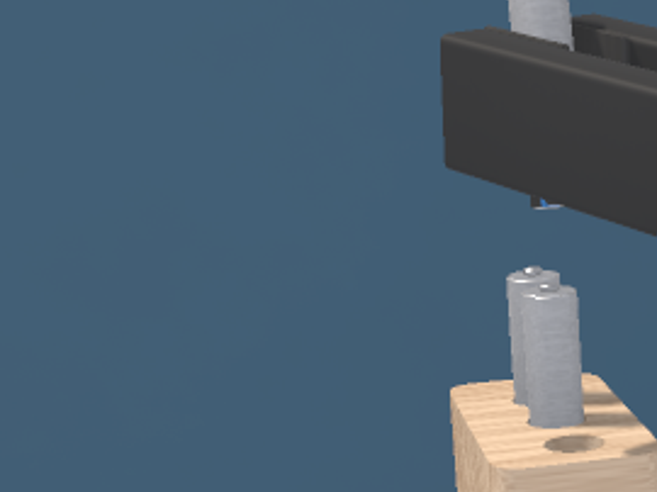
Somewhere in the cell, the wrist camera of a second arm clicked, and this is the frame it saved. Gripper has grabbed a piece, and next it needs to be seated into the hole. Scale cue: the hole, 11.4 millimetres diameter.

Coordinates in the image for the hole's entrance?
x=574, y=443

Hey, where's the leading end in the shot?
x=561, y=206

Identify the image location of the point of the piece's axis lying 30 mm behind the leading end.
x=542, y=36

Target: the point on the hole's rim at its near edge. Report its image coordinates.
x=574, y=452

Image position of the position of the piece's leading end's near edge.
x=560, y=206

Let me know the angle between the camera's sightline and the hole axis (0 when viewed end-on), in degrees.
73°

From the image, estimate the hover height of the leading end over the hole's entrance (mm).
44.2 mm

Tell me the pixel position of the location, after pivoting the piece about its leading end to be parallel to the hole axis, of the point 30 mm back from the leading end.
x=551, y=35

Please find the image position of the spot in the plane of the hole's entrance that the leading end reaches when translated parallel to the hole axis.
x=574, y=444

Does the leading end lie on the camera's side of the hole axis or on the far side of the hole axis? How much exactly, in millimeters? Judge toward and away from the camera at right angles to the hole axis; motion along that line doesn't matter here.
Camera's side, 0.4 mm

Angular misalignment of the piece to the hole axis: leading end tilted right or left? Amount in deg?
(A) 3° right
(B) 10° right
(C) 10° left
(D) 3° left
A

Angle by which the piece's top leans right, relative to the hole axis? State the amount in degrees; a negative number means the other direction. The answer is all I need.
-3

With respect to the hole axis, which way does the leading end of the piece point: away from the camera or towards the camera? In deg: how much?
Towards, 10°

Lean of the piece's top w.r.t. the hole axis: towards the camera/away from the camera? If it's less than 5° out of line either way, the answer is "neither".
Away
